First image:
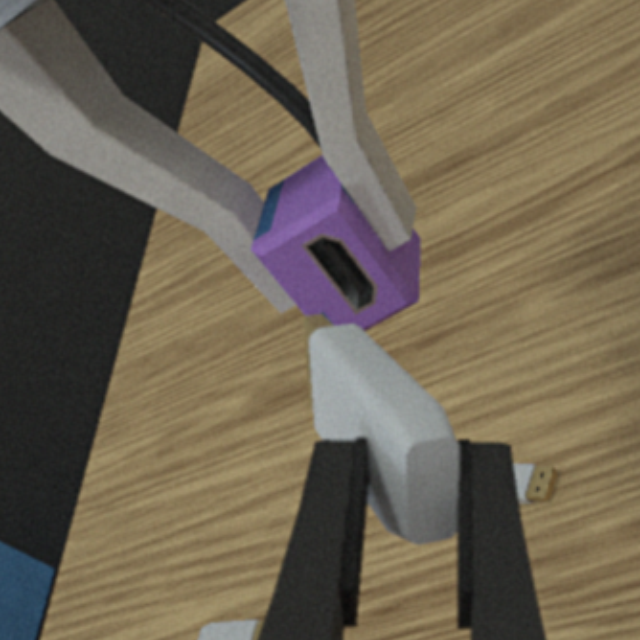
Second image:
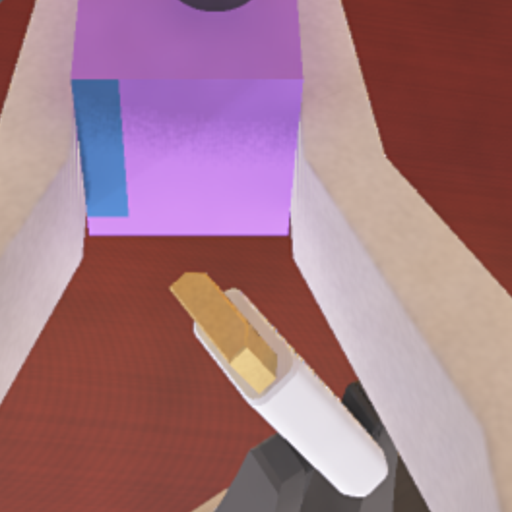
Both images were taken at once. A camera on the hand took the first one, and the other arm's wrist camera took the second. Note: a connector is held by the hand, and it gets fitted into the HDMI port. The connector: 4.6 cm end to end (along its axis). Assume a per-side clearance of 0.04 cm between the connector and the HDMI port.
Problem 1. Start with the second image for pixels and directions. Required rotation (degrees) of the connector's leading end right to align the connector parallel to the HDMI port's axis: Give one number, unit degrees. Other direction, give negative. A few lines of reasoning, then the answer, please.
Leading end at (211, 310)
30 mm back along its center line: (307, 409)
If it were straight, that would be at (209, 418)
The difference has a component of 96.6 px right
At about 7.42 px/mm, that's 96.6 / 7.42 = 13.0 mm
Its rear end leans asin(13.0 / 30) = 26° that way, so its leading end points left
Answer: 26
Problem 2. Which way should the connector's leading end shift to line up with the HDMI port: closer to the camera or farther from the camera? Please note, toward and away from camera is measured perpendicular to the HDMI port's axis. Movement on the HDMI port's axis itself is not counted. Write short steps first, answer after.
The second image: leading end at (211, 310), HDMI port at (212, 144)
The first image: leading end at (320, 359), HDMI port at (344, 271)
Let g be the gap along the axis, d the offset away from the second image's camera, and s the offset to the right in the second image
s ≈ 0.2 mm
In the second image it looks 19.4 mm out along the axis: 0.58 g - 0.81 d = 19.4
In the first image it looks 13.1 mm out along the axis: 0.5 g + 0.63 d - 0.6 s = 13.1
Solving: g = 29.8 mm, d = -2.6 mm
Answer: farther
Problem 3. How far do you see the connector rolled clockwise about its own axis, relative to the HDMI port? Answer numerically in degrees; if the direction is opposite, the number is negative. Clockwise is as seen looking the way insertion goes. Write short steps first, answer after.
Across its leading end, its midline runs from (197, 323) to (225, 297)
Matched to the HDMI port, that would run from (194, 314) to (228, 306)
So it's rolled about 34° clockwise
Answer: 34
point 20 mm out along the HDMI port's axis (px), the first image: (335, 336)
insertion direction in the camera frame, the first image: [0.01, -0.63, 0.77]
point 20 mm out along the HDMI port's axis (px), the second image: (210, 247)
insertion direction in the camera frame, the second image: [0.01, -0.69, -0.72]
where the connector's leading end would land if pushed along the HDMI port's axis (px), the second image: (213, 166)
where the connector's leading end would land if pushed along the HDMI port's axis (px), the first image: (336, 259)
